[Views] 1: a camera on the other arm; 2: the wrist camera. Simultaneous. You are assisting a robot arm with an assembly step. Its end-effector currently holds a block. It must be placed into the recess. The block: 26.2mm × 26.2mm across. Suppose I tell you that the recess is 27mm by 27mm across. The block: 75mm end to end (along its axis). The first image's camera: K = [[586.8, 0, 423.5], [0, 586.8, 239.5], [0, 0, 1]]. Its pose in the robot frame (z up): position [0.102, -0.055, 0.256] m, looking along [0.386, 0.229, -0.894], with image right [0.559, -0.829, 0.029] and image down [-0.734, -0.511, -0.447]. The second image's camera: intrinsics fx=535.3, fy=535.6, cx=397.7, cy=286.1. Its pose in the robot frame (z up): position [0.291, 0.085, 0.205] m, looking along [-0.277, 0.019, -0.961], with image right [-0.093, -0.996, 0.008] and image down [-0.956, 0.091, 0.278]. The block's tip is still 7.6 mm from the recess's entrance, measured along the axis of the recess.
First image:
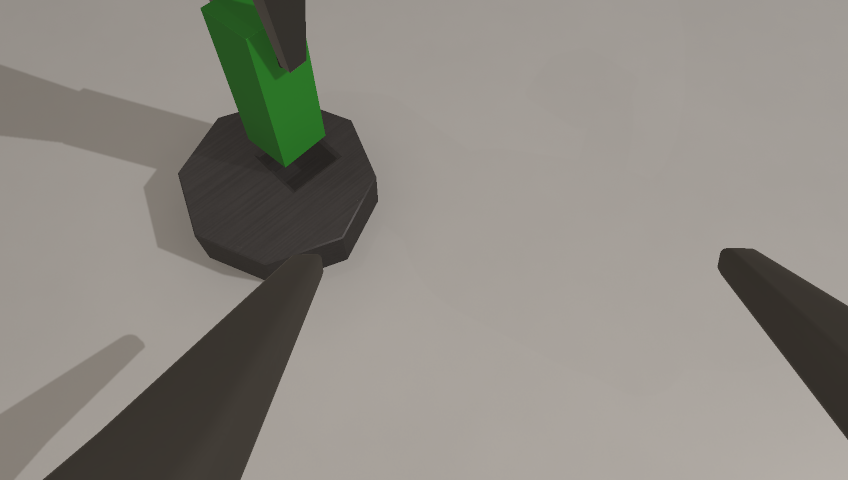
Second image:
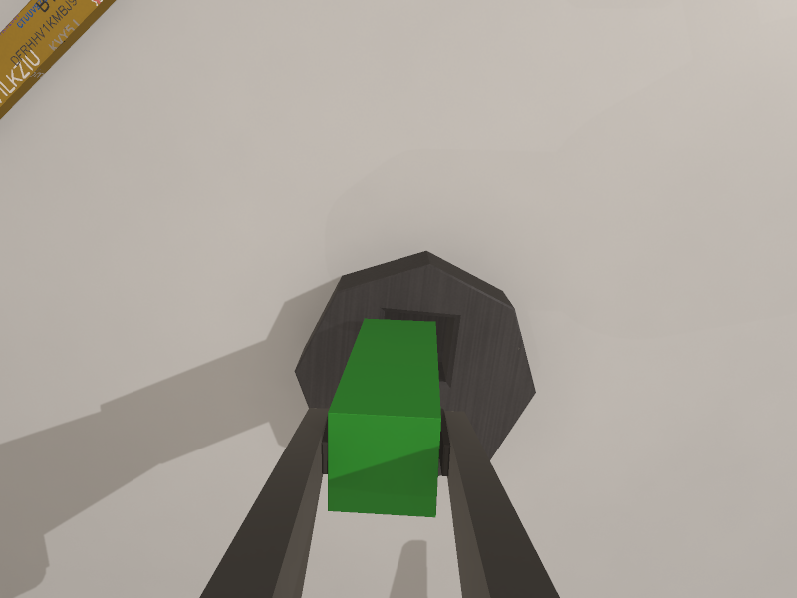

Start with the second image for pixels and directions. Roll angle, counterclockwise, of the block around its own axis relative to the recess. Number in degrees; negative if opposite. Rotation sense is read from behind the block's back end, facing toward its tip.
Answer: +4
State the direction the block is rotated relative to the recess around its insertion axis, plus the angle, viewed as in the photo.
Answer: counterclockwise, 4°
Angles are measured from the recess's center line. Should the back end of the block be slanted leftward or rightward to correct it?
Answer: It should be slanted rightward.
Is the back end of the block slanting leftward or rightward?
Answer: It slants leftward.
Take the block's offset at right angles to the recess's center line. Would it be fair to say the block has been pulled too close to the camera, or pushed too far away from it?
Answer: pulled
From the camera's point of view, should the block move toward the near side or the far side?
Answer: Toward the far side.
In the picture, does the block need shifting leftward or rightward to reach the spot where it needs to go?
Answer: It needs shifting rightward.
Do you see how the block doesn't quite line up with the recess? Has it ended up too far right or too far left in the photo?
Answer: It's ended up too far left.
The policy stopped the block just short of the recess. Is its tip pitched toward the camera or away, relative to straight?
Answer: Its tip is pitched away from the camera.
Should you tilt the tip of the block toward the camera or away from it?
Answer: toward
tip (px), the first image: (287, 137)
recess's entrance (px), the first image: (297, 155)
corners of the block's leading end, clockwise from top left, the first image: (248, 139), (289, 109), (325, 135), (285, 167)
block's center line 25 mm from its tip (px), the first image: (276, 100)
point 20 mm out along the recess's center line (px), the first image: (290, 130)
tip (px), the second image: (398, 353)
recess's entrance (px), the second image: (416, 349)
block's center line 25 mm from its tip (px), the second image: (395, 380)
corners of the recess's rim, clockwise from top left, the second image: (384, 312), (455, 319), (446, 383), (378, 377)
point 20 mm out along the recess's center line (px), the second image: (418, 371)
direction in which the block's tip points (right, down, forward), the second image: [0.05, -0.23, 0.97]
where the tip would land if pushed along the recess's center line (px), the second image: (398, 345)
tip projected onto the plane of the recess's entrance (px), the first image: (290, 146)
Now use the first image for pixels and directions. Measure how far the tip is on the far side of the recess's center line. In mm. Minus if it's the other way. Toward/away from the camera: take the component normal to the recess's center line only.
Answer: +6
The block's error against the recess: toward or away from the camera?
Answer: Away
